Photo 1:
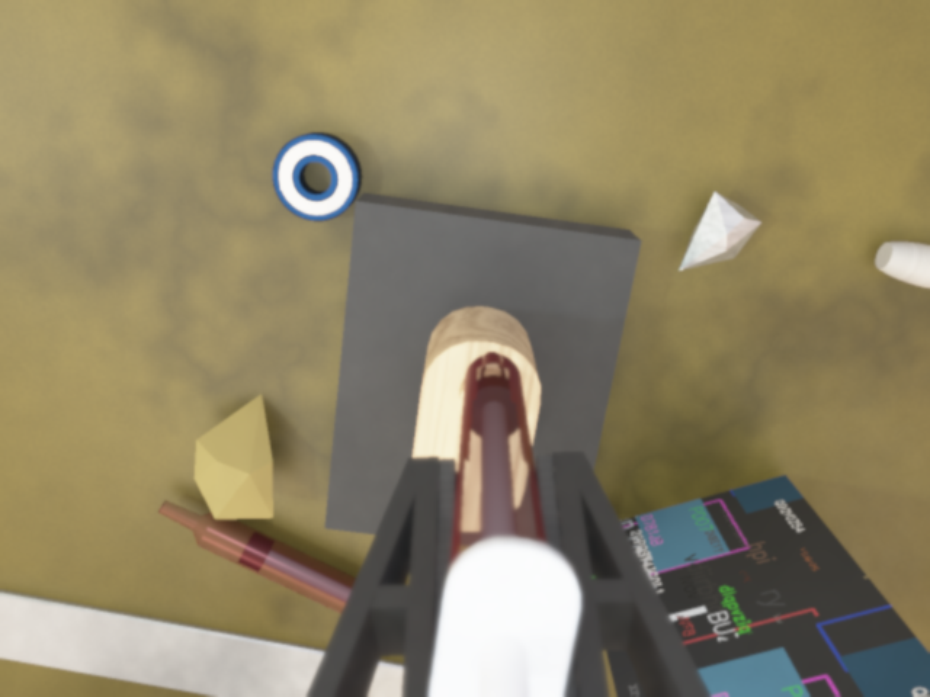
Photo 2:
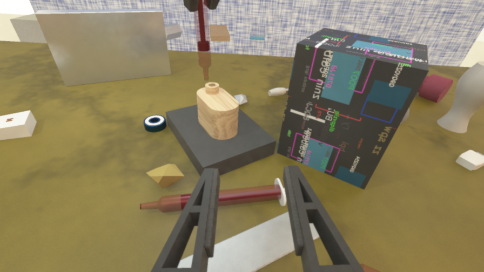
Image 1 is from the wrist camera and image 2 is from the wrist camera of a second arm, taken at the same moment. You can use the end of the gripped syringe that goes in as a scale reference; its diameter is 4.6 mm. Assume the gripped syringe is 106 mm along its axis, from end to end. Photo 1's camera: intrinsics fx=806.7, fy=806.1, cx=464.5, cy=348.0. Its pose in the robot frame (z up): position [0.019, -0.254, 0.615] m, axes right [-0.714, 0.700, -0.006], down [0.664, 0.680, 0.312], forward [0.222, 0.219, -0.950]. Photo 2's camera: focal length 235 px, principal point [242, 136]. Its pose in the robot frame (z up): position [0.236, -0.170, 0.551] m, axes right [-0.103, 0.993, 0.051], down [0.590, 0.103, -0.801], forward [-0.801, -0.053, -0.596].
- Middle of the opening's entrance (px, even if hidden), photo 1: [487, 404]
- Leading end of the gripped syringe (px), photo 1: [492, 360]
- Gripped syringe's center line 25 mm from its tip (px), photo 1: [493, 402]
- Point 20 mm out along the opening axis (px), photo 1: [489, 447]
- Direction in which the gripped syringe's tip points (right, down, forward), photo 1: [0.02, -0.26, 0.97]
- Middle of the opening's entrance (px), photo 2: [212, 85]
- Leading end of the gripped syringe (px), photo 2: [206, 79]
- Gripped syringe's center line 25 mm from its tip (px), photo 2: [203, 49]
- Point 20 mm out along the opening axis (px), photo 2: [211, 60]
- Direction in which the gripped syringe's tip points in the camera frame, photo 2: [0.00, 0.82, 0.57]
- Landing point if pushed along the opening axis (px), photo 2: [206, 80]
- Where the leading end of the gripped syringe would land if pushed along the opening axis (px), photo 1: [492, 358]
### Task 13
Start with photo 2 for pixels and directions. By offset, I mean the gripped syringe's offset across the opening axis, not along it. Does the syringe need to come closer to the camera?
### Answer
Yes.
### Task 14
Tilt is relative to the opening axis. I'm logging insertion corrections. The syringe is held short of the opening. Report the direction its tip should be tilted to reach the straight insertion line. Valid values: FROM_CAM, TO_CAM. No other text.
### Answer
FROM_CAM
